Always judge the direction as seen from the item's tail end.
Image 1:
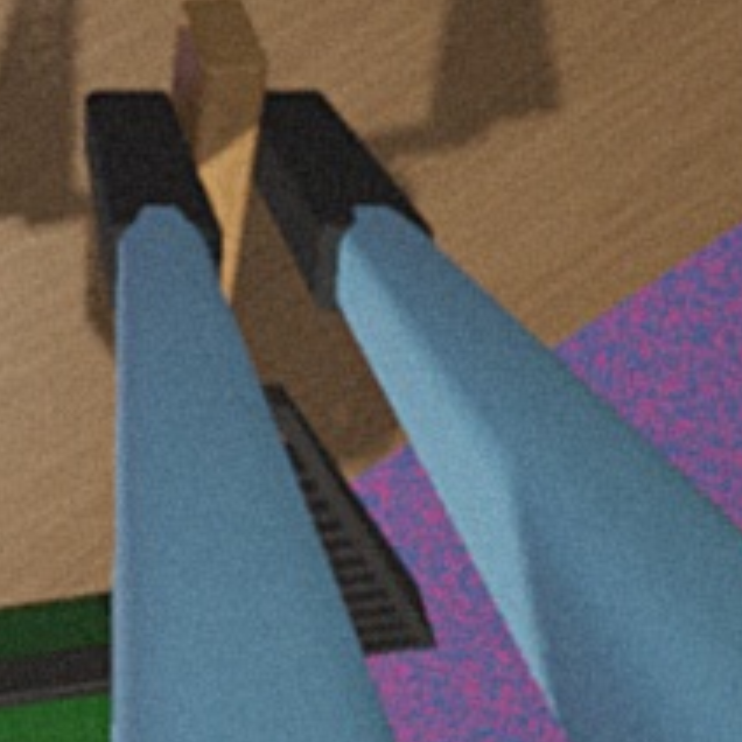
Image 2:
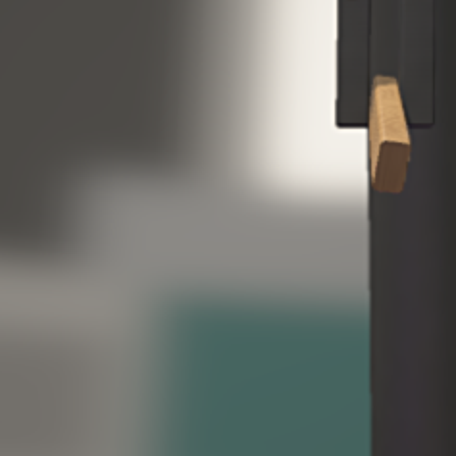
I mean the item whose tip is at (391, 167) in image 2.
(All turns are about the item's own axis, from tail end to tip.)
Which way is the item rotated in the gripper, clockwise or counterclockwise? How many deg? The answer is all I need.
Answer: 7.9° counterclockwise
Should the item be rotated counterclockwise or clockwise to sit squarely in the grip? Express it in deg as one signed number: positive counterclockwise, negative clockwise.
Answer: -7.9
